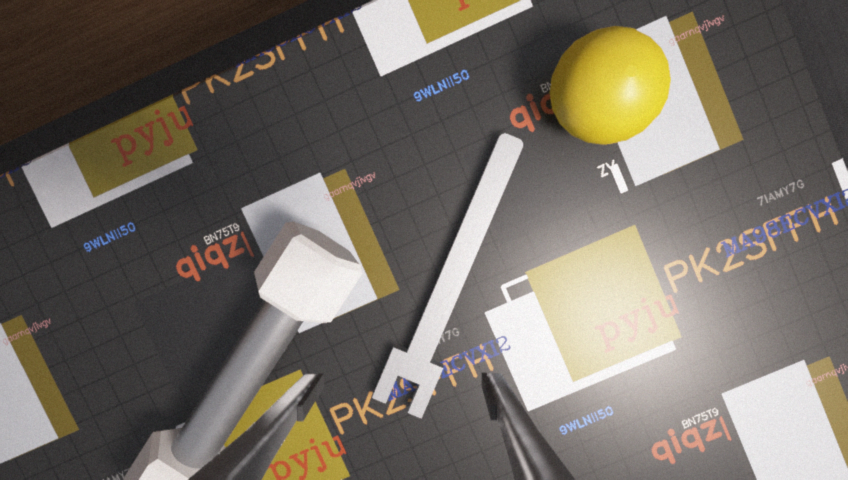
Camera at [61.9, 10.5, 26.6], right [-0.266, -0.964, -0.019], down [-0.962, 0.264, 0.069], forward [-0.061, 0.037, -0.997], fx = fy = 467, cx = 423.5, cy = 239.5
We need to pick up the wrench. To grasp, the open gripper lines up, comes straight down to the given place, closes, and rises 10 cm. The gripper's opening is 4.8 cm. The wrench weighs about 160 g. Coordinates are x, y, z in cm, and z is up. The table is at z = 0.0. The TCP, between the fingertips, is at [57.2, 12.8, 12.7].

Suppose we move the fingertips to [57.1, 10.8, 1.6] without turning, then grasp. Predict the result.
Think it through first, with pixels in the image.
Open fingertips: [406, 296] and [495, 295]
Their height above the table: 1.6 cm
Way in: clear.
Between the pads: nothing. They close 0.8 cm short of it.
Answer: The fingers miss it, and close on air.

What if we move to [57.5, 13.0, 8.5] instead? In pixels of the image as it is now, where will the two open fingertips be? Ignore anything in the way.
[340, 334] and [461, 333]

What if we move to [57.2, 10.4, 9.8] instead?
[404, 334] and [536, 333]

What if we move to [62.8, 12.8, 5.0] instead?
[328, 204] and [432, 202]

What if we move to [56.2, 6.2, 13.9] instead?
[550, 368] and [726, 367]

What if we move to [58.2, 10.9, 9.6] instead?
[385, 308] and [516, 307]

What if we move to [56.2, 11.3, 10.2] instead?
[387, 369] and [521, 368]

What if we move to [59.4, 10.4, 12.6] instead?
[378, 290] and [537, 288]
